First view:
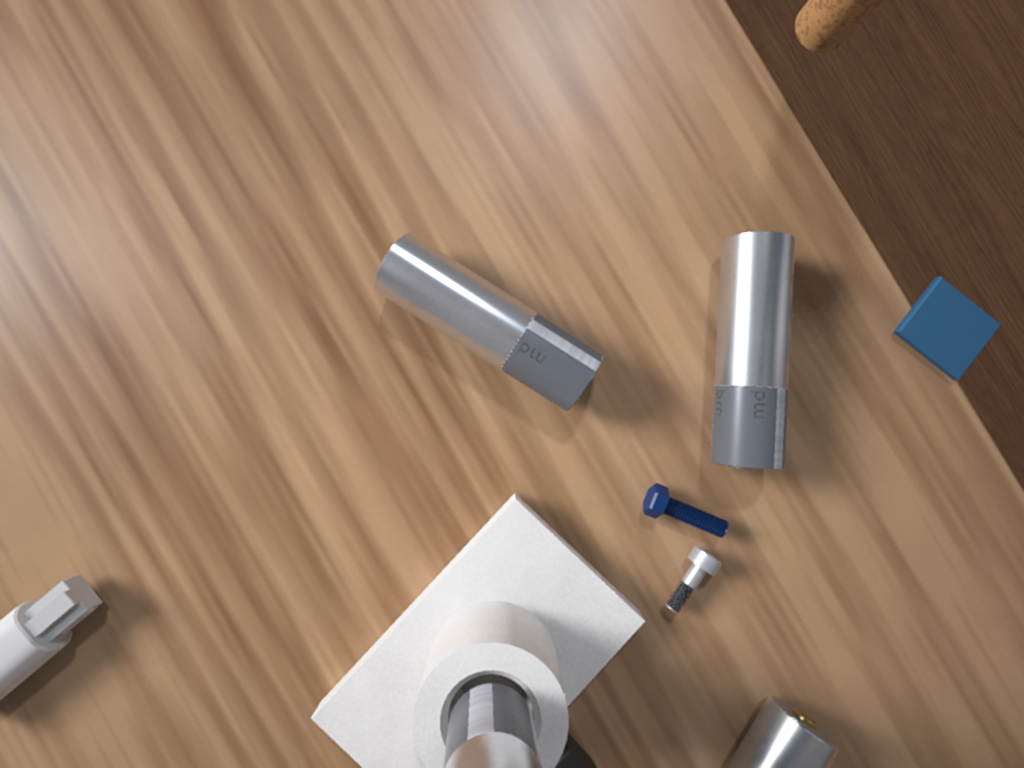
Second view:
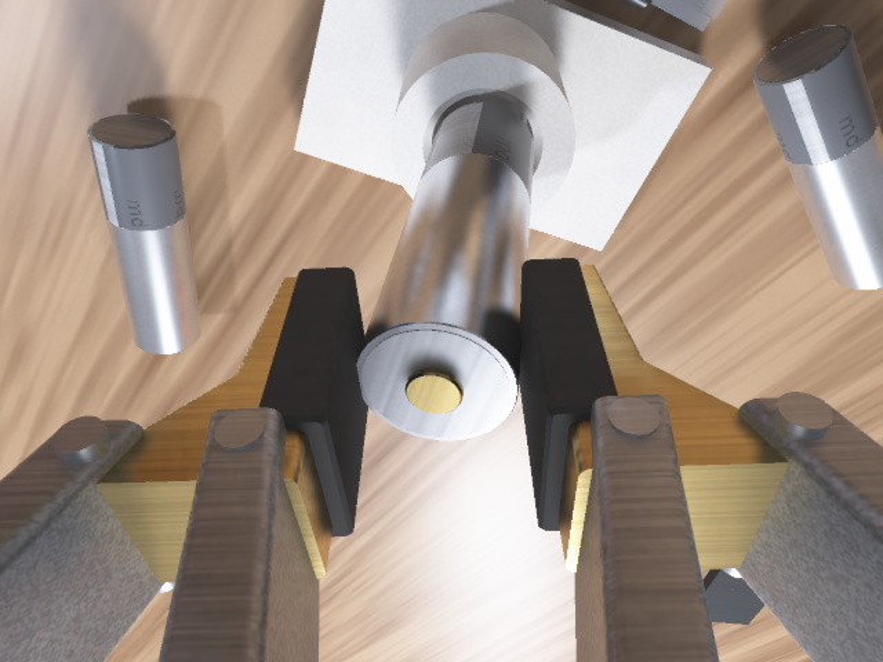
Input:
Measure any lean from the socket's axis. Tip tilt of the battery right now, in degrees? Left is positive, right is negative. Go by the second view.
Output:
-6°
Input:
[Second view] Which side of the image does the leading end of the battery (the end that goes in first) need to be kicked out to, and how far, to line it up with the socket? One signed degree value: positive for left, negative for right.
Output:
6°
